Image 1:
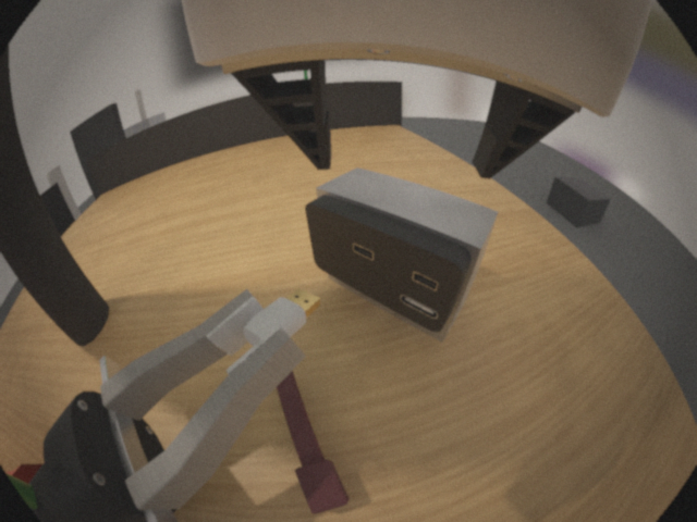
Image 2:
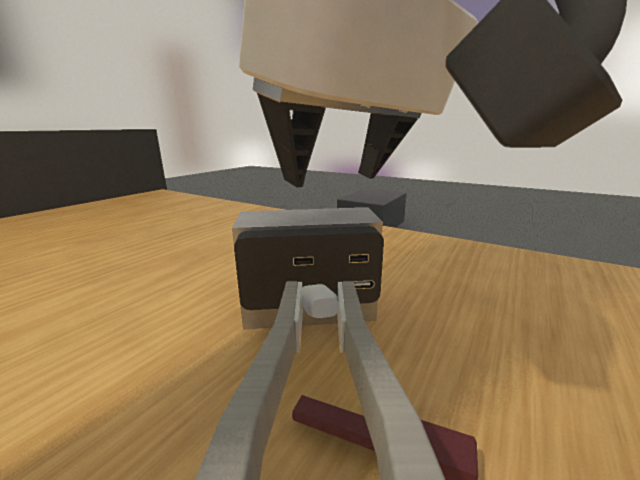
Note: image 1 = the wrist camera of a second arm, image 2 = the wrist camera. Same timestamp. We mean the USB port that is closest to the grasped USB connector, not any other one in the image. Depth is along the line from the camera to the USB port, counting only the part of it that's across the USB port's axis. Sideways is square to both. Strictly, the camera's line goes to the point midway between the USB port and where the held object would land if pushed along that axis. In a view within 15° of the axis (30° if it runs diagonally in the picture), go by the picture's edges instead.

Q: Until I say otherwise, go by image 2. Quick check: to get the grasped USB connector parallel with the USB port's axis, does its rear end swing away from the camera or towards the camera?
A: away
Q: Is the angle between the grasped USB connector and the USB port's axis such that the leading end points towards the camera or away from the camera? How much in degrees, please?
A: away, 14 degrees
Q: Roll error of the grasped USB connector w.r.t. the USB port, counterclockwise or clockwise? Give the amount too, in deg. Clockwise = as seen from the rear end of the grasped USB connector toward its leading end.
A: 0 degrees
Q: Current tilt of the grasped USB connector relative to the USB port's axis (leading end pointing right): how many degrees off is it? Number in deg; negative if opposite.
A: -11
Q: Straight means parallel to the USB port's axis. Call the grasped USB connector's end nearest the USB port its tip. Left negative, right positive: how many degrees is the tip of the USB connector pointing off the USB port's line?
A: -11°
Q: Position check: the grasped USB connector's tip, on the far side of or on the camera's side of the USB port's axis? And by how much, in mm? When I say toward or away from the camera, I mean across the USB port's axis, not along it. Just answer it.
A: camera's side, 1.3 mm
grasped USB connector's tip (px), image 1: (309, 296)
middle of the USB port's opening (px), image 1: (363, 251)
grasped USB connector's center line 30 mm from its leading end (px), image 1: (262, 334)
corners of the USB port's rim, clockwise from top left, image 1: (353, 243), (372, 252), (372, 259), (354, 250)
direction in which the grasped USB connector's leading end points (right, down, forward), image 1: [0.49, -0.38, 0.78]
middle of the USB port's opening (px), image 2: (303, 261)
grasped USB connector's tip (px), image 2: (308, 289)
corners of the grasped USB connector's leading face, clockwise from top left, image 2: (297, 286), (318, 284), (319, 292), (297, 294)
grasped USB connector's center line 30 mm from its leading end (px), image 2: (322, 305)
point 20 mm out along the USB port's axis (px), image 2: (305, 274)
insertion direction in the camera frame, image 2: [-0.10, -0.34, 0.93]
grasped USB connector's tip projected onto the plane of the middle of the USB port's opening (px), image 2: (304, 259)
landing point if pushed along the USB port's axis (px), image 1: (364, 250)
